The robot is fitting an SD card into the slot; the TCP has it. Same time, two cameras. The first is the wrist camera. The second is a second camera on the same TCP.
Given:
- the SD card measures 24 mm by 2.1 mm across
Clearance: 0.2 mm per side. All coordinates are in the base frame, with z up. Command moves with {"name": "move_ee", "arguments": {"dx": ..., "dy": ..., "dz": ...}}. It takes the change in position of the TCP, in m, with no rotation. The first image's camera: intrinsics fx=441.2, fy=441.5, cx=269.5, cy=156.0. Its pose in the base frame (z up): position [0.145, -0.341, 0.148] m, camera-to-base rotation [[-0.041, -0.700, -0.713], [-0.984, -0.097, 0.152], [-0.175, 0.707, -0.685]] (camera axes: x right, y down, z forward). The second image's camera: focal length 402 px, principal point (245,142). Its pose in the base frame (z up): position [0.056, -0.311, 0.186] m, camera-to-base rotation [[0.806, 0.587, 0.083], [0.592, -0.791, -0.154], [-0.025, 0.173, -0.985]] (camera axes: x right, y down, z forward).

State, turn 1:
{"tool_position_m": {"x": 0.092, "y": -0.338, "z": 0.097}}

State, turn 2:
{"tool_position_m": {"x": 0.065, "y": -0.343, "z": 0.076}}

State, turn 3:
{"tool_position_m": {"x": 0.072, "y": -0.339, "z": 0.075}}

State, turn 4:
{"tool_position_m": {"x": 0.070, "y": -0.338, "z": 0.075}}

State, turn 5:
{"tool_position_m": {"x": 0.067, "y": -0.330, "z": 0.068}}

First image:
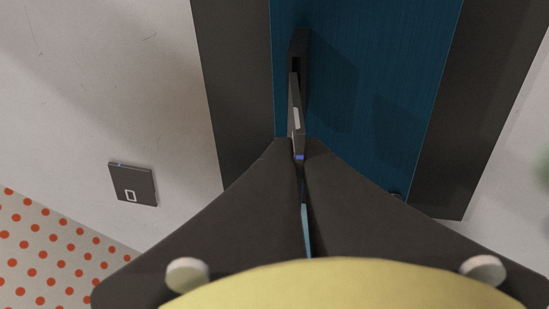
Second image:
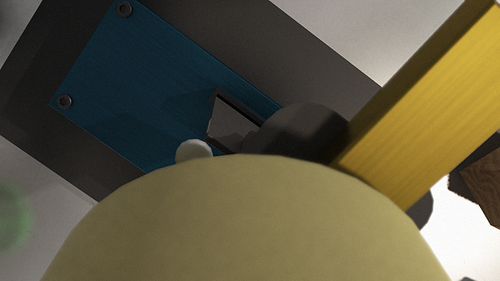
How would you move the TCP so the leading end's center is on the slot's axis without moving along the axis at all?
{"name": "move_ee", "arguments": {"dx": 0.000, "dy": 0.000, "dz": 0.000}}
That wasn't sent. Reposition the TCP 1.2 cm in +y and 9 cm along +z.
{"name": "move_ee", "arguments": {"dx": 0.000, "dy": 0.012, "dz": 0.090}}
